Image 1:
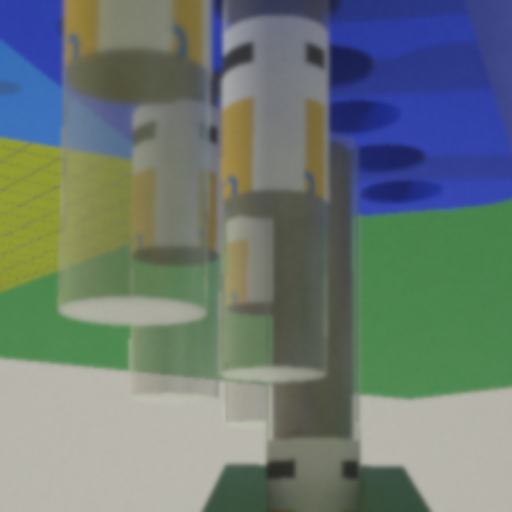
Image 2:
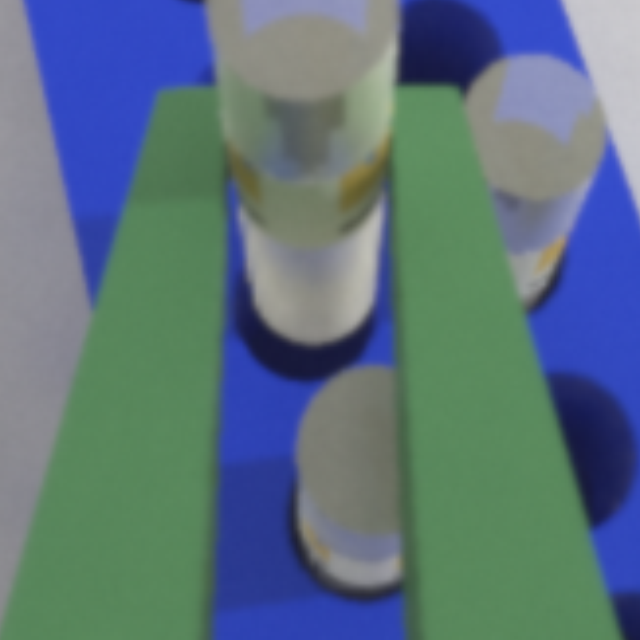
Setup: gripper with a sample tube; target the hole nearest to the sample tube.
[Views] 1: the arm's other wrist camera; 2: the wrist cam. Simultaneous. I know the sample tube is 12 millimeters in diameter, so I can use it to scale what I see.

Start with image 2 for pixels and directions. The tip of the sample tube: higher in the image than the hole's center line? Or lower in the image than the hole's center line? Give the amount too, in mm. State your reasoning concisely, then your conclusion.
Tip at (313, 278), hole at (305, 304)
Gap along the axis ≈ 10.0 mm
Pushed straight in, it lands at (313, 300)
Its miss has a component of 4.3 px toward the top of the picture
Scale that way ≈ 10.61 px/mm
Offset = 4.3 / 10.61 = 0.4 mm
Final answer: higher, 0.4 mm
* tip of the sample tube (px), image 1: (312, 145)
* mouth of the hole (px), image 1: (319, 68)
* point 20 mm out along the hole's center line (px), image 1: (318, 219)
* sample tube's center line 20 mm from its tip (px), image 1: (312, 295)
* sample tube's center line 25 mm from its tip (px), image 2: (311, 213)
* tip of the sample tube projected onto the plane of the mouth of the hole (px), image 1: (312, 70)

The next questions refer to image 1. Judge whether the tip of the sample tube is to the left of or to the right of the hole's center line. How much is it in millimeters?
left, 0.8 mm

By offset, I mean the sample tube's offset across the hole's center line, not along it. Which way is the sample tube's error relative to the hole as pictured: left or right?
Left
